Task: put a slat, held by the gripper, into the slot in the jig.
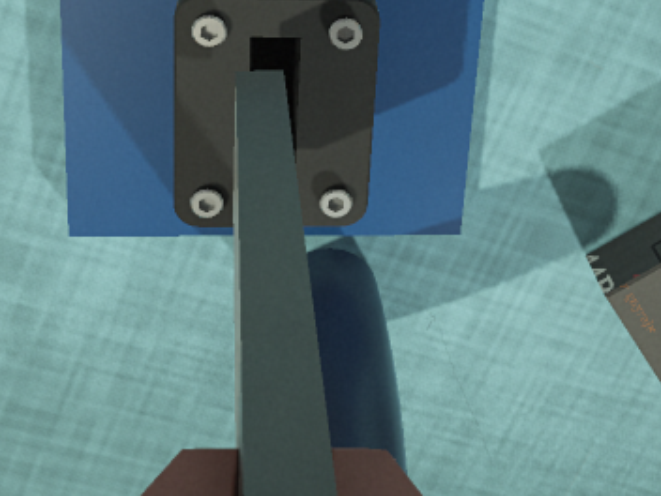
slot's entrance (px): (273, 102)
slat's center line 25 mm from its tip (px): (263, 234)
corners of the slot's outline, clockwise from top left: (250, 36), (300, 37), (295, 165), (246, 165)
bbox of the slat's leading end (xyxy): [233, 70, 283, 200]
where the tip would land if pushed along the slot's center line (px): (259, 106)
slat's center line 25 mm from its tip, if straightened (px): (253, 236)

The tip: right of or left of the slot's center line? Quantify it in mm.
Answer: 2.2 mm left

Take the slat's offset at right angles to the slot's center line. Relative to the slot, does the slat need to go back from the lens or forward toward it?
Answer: Forward toward the lens, 0.7 mm.

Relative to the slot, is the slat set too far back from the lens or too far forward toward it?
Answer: Too far back from the lens, 0.7 mm.

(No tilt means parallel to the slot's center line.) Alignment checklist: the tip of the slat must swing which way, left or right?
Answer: right

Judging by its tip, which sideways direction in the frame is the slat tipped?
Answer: Left

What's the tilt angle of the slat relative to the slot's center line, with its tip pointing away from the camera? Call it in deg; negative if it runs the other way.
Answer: 0
